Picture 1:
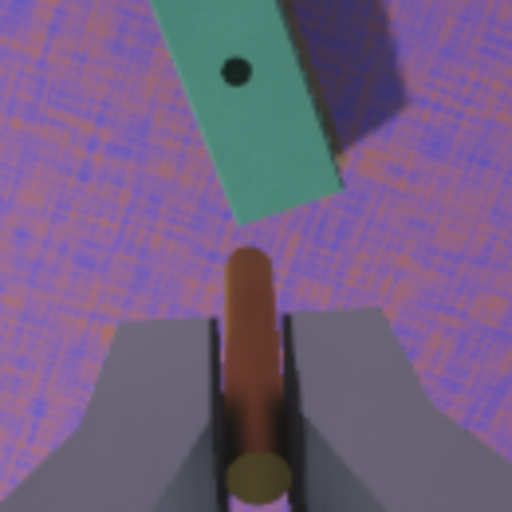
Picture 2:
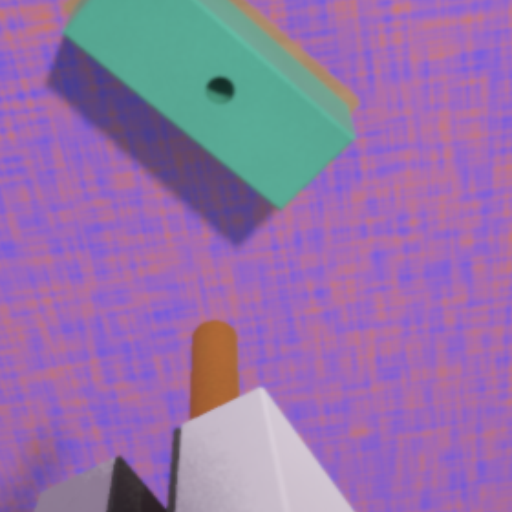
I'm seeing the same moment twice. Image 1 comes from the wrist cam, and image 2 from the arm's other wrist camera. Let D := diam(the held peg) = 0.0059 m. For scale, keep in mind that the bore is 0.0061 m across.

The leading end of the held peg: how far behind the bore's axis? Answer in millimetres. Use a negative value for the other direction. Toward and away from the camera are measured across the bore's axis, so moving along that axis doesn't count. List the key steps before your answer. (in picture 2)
Picture 2: tip at (214, 339), bore at (220, 90)
Picture 1: tip at (248, 268), bore at (236, 71)
Let g be the gap along the axis, d the offset away from picture 2's camera, and s the offset to the right in picture 2
s ≈ 0.7 mm
In picture 2 it looks 31.4 mm out along the axis: 0.35 g + 0.94 d = 31.4
In picture 1 it looks 24.2 mm out along the axis: 0.28 g - 0.78 d - 0.56 s = 24.2
Solving: g = 88.8 mm, d = 0.3 mm
=> 0.3
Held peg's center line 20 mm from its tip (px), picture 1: (252, 345)
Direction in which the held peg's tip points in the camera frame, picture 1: [-0.02, -0.36, 0.93]
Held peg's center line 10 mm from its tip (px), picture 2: (214, 387)
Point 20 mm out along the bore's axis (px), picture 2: (218, 128)
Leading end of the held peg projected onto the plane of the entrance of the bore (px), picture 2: (223, 90)
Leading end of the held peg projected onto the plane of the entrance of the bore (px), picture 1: (233, 69)
